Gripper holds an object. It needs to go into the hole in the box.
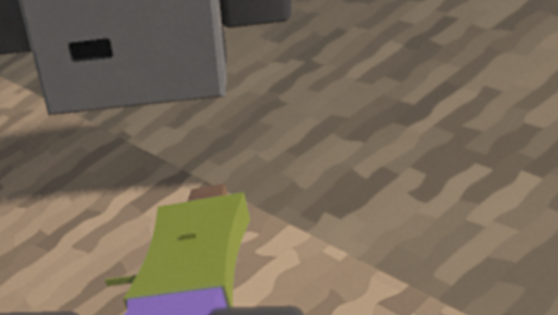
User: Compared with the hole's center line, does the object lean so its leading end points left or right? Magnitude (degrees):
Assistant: right, 5.9°

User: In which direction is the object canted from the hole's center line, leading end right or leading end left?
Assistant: right

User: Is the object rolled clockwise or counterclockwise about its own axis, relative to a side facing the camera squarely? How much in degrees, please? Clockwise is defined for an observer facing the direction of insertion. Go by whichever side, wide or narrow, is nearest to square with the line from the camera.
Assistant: counterclockwise, 27.6°

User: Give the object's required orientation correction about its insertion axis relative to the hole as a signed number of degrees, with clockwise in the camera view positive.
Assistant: 7.7°

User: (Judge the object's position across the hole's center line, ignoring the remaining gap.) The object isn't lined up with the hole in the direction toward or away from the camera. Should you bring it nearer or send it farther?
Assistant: Nearer

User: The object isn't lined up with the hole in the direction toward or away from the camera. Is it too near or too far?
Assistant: Too far

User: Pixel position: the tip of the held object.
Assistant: (209, 192)

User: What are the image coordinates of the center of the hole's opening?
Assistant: (90, 50)

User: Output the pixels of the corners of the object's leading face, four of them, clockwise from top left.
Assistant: (190, 188), (225, 182), (228, 195), (194, 201)

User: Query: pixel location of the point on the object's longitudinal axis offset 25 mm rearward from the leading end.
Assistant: (182, 290)

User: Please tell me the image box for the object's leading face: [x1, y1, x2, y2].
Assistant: [190, 182, 228, 201]

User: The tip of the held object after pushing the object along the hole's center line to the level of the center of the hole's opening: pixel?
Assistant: (210, 180)

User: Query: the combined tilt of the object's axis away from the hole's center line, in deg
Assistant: 5.9°
